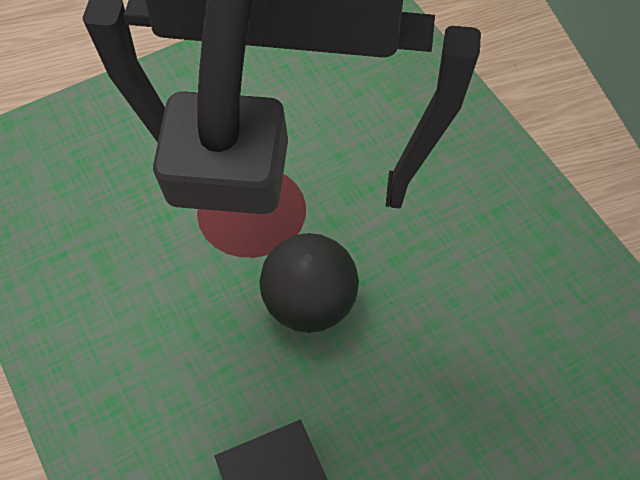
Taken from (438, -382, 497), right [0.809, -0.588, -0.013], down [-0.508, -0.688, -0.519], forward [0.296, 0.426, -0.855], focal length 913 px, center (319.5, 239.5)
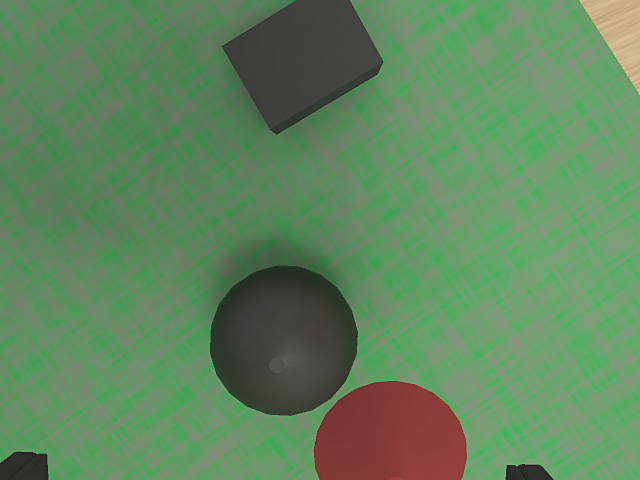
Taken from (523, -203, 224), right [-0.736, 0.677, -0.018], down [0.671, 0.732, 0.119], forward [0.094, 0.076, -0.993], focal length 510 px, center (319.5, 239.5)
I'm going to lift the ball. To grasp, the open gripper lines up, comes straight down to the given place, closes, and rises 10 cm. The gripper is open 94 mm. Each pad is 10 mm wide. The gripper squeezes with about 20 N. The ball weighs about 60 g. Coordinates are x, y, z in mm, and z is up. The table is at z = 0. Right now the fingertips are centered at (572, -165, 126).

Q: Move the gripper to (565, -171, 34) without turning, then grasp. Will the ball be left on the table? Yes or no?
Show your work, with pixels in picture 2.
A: Open fingertips: (181, 315) and (427, 320)
Their height above the table: 34 mm
Way in: clear.
The fingers overlap it by 23 mm from their tips.
Width at the pads: 54 mm
Once gripped, the pads press on it about 20° from head-on.
Weight: about 60 g
Center of mass: (284, 338), 10 mm horizontally from the middle of where it's gripped
The pads can hold that.
Answer: No

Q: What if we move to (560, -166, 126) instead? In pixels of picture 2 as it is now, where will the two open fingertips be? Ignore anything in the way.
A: (88, 434) and (553, 445)

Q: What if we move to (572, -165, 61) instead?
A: (155, 362) and (437, 368)
